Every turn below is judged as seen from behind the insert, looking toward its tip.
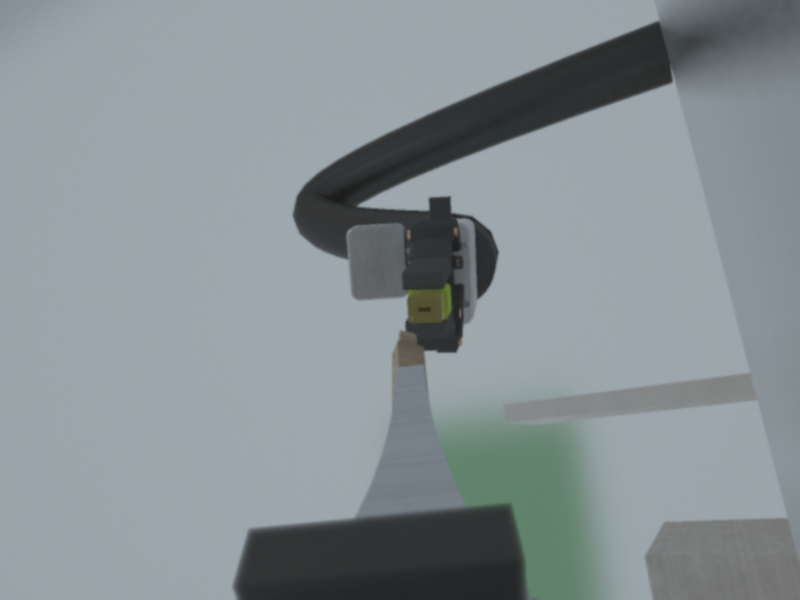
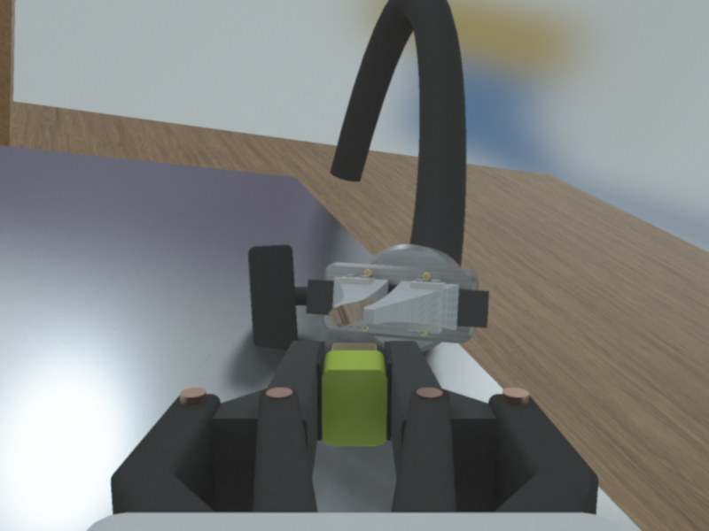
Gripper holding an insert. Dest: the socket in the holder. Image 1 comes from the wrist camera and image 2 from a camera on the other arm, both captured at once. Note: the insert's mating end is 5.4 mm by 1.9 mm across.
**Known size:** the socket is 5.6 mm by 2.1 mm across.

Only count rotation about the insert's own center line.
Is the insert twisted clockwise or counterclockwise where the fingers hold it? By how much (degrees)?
clockwise, 26 deg
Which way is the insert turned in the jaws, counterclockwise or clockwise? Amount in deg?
clockwise, 26 deg
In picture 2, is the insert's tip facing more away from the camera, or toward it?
toward
